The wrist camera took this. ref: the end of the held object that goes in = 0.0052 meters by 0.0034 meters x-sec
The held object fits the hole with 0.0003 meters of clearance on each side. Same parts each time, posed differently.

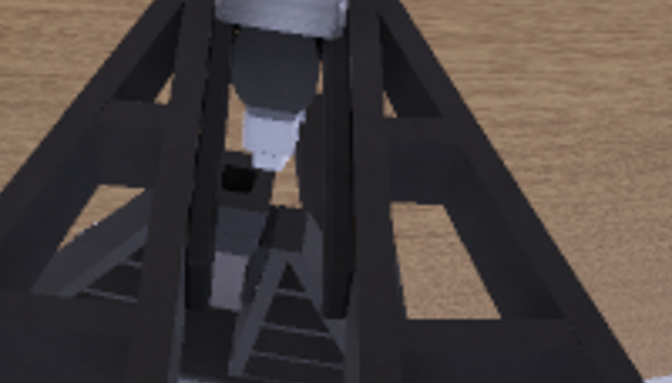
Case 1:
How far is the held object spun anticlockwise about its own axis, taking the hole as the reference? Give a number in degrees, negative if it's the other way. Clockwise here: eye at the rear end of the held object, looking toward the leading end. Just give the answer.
0
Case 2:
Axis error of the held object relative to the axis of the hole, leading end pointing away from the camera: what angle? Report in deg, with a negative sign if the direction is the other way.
+2
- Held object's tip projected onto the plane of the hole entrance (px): [262, 183]

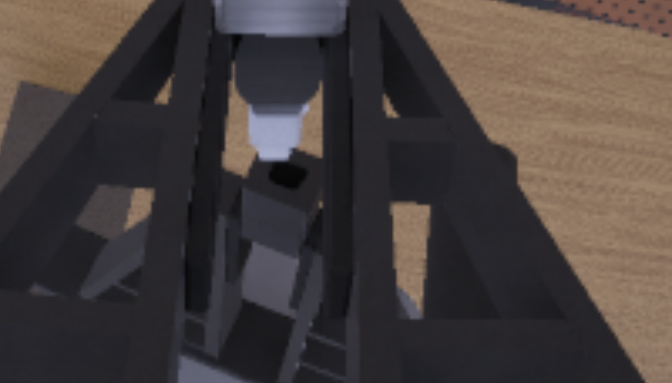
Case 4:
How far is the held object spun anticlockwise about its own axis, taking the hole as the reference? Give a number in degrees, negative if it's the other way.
+23
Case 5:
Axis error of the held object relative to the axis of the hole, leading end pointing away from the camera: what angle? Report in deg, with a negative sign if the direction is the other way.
+5
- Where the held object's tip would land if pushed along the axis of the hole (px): [270, 177]

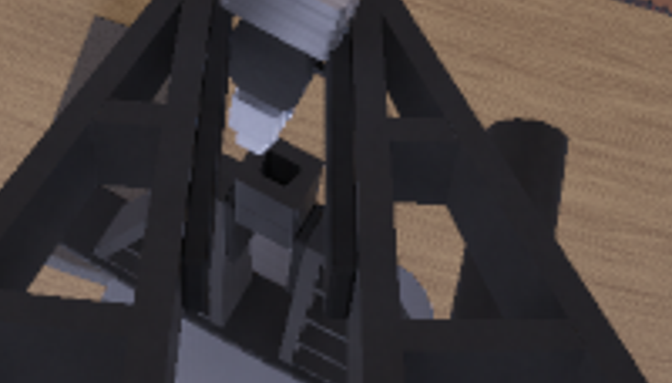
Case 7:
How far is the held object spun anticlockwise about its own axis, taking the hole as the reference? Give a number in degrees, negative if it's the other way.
+1
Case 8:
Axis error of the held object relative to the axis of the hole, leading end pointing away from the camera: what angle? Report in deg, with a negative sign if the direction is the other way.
+3
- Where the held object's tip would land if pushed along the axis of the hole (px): [252, 164]

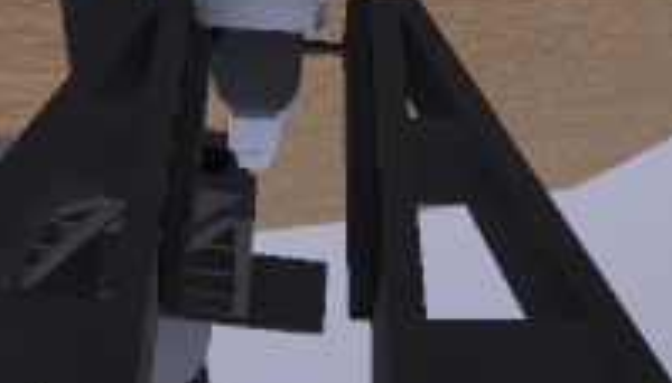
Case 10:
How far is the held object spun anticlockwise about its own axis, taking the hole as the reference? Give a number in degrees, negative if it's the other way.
0
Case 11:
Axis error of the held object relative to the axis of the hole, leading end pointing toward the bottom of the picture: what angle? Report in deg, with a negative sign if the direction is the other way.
+6
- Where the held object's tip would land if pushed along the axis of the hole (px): [244, 165]

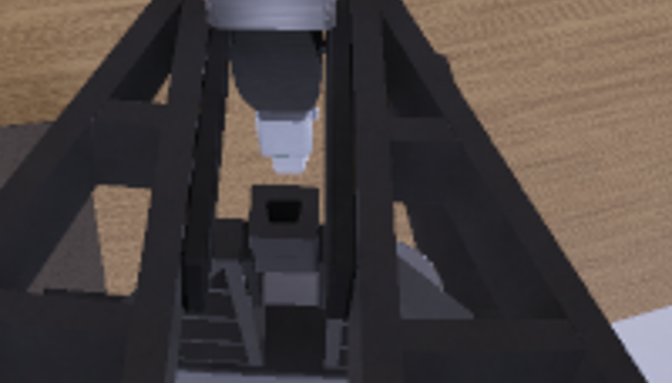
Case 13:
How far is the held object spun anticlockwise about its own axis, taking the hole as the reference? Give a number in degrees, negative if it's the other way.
0
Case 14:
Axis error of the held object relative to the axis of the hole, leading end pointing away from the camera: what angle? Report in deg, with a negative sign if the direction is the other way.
-2
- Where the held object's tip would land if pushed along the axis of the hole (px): [293, 213]

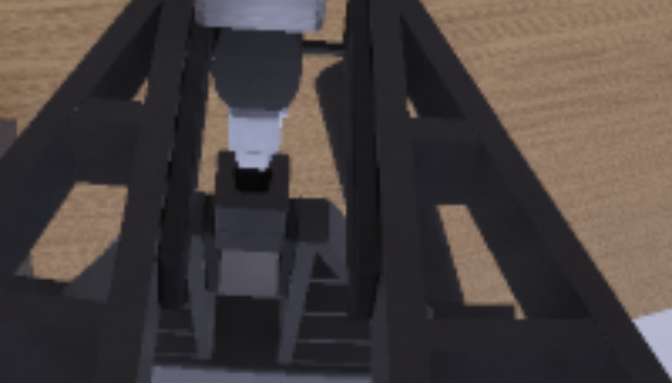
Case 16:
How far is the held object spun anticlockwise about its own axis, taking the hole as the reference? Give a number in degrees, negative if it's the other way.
0
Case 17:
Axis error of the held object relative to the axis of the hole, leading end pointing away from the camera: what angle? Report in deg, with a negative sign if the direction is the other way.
0
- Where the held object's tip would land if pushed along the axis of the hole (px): [252, 180]

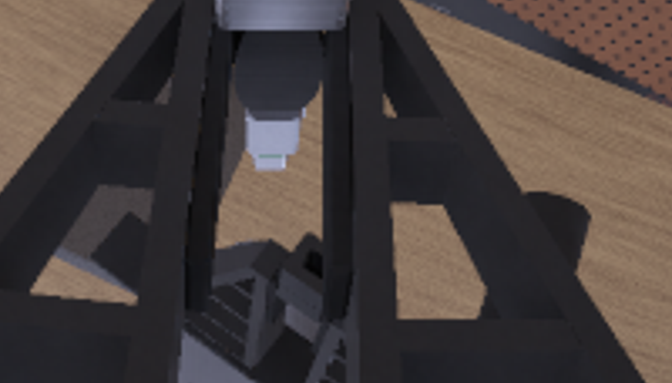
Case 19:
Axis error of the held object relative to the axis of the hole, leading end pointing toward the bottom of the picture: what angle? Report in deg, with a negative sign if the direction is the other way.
0
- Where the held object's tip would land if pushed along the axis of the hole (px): [261, 267]

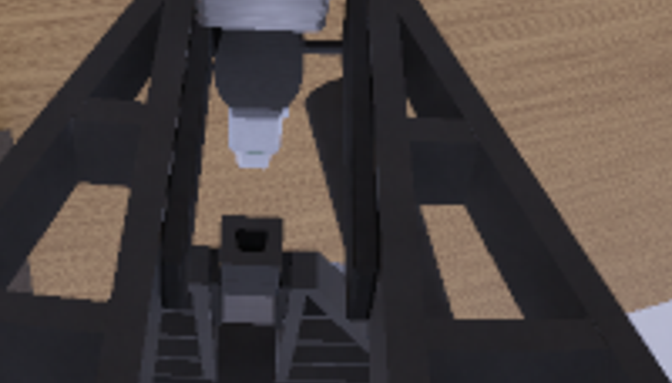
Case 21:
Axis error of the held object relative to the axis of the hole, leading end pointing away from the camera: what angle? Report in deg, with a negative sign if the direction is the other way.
0
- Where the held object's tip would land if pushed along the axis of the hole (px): [249, 240]
